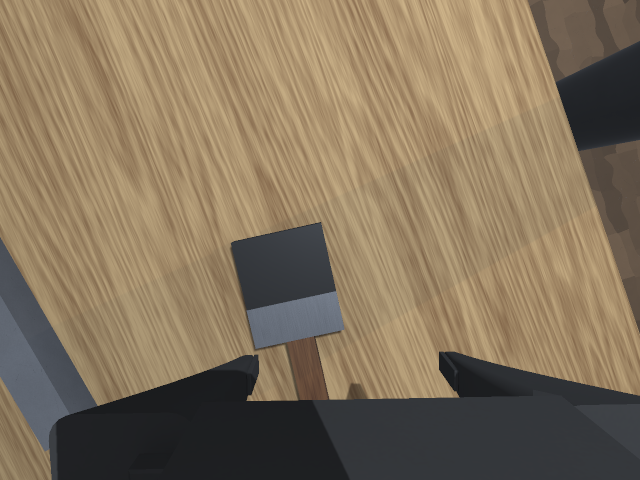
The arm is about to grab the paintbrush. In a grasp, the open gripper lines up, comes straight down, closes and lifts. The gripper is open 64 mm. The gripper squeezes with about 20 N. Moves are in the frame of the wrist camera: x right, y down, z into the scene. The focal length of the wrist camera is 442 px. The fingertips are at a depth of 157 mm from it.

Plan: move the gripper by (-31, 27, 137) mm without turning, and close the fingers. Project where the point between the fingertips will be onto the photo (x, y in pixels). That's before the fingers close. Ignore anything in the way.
(288, 346)

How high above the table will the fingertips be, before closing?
7 mm

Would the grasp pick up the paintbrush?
Yes.
